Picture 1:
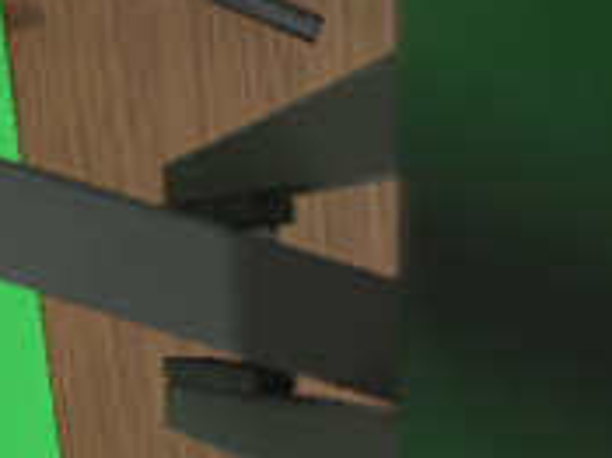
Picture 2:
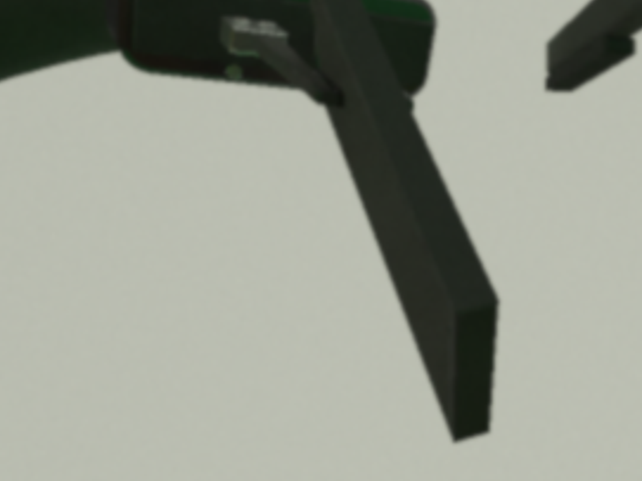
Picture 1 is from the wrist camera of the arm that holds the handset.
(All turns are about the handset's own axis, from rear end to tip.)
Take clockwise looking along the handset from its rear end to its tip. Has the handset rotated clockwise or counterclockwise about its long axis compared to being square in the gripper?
Clockwise
